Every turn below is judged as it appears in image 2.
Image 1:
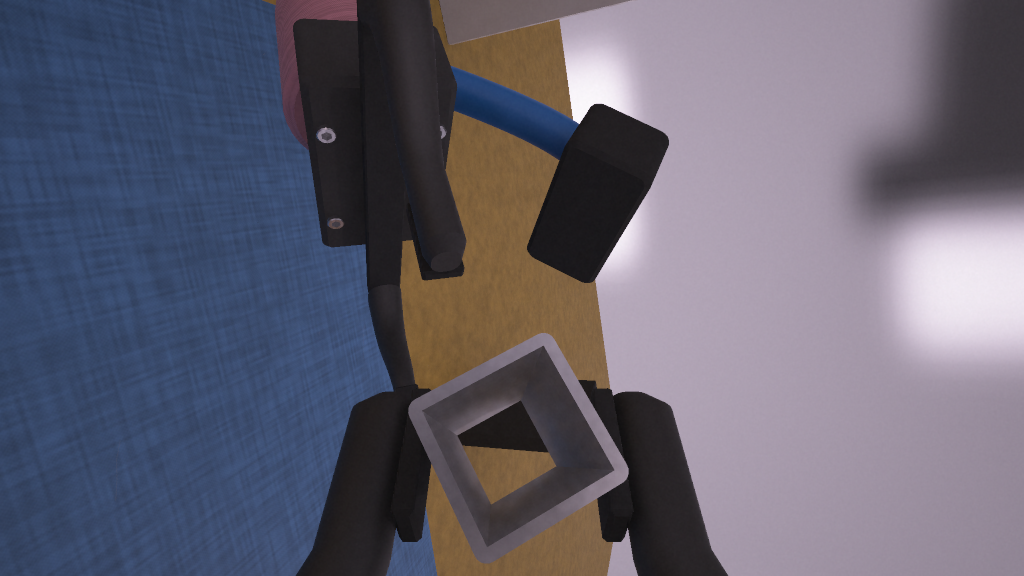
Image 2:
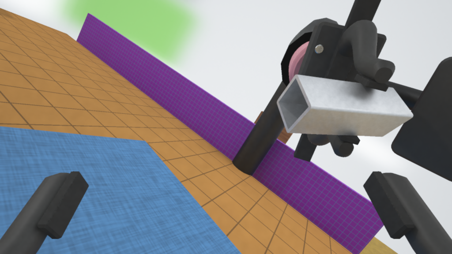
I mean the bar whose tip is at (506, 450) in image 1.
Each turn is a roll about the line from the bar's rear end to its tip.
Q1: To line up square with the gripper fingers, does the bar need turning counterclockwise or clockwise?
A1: counterclockwise
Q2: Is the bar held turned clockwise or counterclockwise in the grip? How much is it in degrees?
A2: 29° clockwise
